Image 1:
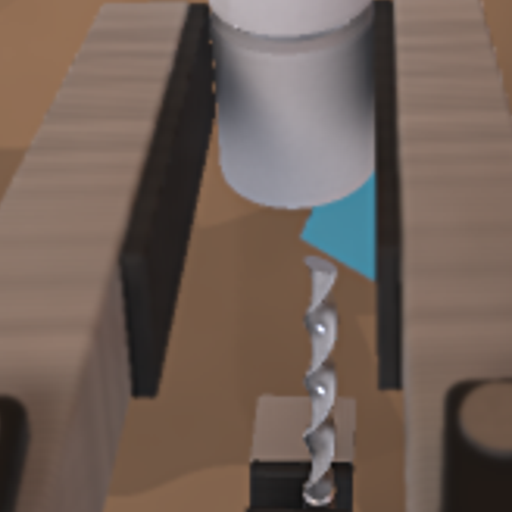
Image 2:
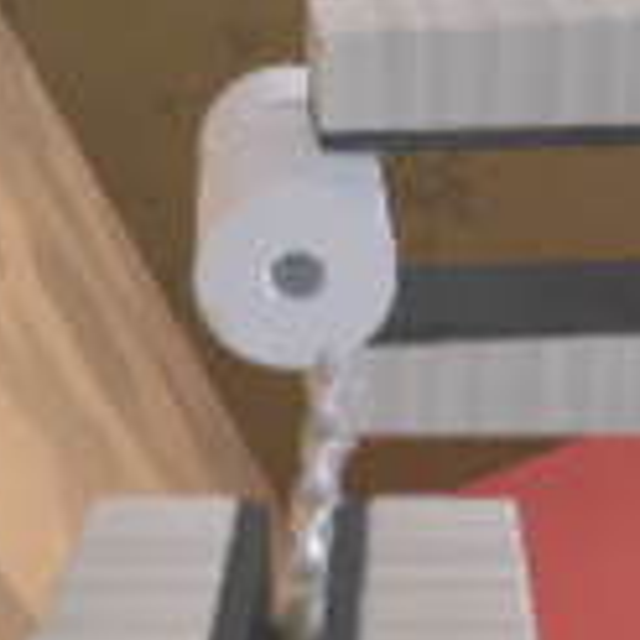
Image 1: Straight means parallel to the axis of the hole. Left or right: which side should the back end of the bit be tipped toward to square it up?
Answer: Right
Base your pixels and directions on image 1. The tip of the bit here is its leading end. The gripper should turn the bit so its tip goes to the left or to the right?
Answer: So the tip goes to the left.
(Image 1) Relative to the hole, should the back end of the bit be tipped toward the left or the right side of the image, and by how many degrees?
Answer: Toward the right side, 2 degrees
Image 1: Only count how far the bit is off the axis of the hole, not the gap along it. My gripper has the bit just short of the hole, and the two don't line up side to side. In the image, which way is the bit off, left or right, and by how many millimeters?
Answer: Right, 1.6 mm
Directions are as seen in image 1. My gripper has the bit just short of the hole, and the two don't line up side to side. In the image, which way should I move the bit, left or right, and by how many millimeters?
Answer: Left, 1.6 mm
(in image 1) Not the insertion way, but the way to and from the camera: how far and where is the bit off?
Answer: 3.0 mm too close to the camera
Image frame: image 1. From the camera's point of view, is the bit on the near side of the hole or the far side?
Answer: The near side.
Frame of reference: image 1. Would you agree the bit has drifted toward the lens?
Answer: Yes
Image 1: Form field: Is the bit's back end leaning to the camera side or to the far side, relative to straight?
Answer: The back end leans 6° to the far side.
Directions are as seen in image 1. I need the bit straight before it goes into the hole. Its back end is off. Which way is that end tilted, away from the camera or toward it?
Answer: Away from the camera.
